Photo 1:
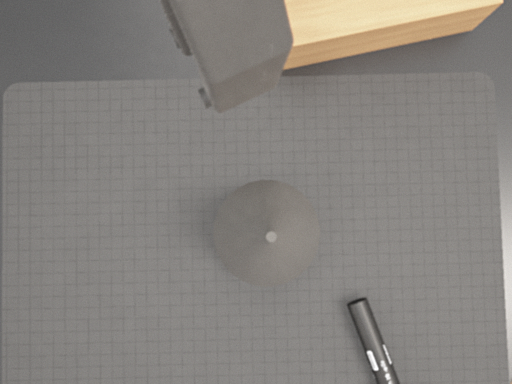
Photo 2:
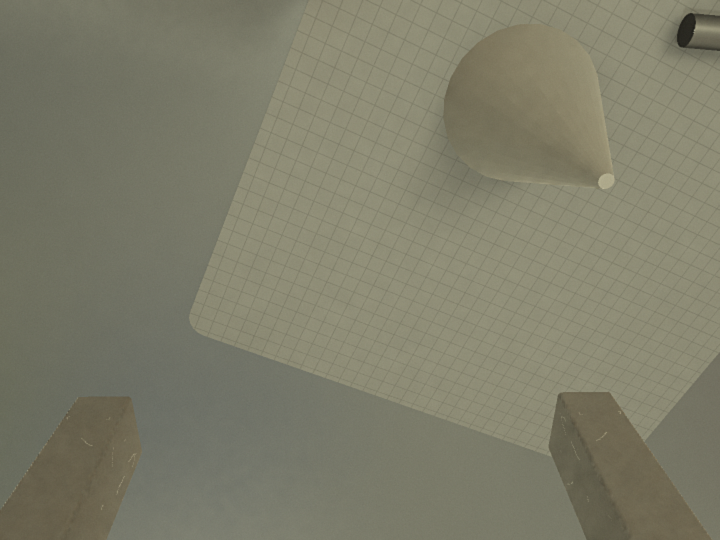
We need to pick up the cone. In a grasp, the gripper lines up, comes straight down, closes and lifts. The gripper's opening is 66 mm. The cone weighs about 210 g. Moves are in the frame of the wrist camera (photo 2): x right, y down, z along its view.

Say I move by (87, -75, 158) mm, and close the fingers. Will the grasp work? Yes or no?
Yes

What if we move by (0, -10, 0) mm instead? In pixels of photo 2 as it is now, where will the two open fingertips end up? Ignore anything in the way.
(137, 360) and (552, 356)

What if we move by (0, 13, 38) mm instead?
(198, 444) and (500, 441)

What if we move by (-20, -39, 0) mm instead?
(10, 176) and (428, 176)
